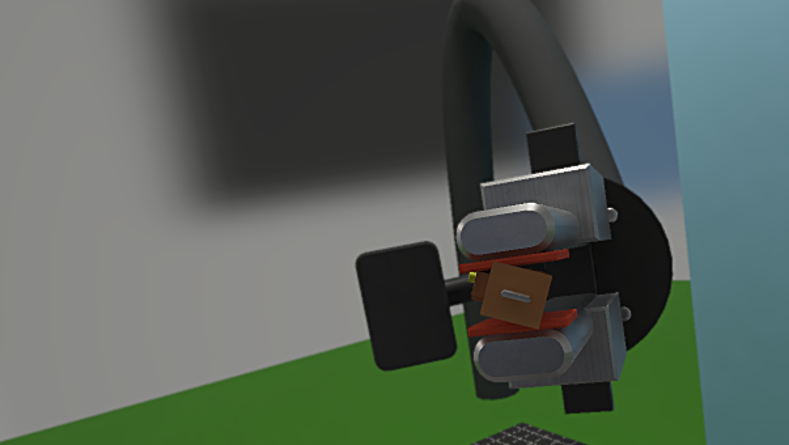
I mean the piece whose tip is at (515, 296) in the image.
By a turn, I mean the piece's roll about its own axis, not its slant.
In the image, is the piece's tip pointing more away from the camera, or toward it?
Toward

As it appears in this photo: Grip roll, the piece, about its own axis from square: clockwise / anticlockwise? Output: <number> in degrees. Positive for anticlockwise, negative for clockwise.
-22.3

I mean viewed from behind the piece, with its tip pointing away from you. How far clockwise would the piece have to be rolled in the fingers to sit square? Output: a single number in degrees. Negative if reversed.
22.3

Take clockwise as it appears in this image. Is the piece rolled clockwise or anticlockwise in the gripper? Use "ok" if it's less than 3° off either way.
Clockwise

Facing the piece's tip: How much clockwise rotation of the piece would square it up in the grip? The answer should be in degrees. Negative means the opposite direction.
-22.3
